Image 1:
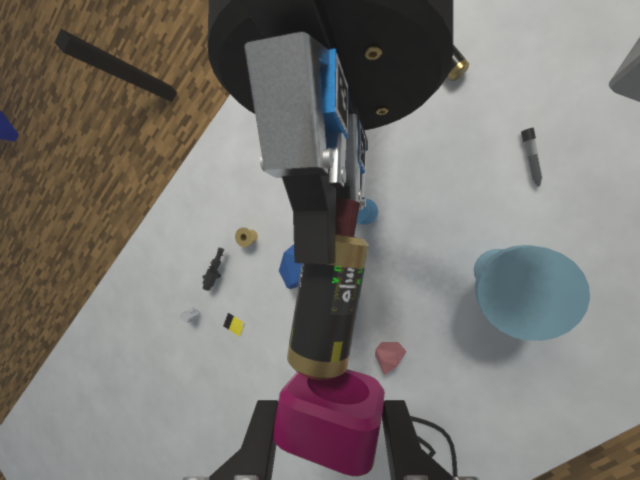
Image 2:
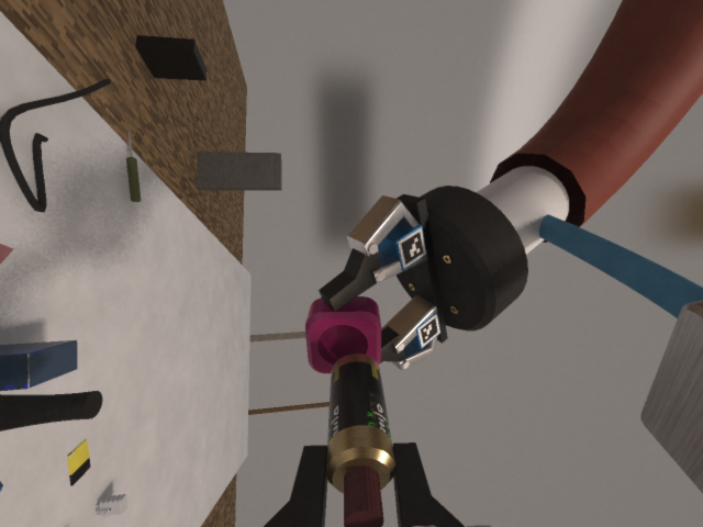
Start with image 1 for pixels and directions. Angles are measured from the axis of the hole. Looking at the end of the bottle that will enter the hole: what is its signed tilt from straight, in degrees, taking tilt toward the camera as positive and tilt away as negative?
-2°
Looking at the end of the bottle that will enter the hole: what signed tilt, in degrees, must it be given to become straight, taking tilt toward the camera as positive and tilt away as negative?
2°
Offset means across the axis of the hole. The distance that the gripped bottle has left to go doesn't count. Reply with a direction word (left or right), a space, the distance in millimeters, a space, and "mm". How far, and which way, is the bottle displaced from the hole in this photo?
left 8.8 mm
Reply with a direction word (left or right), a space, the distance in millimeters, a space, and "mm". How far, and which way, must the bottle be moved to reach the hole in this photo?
right 8.8 mm
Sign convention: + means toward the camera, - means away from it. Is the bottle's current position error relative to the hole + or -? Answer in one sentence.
The error is +.
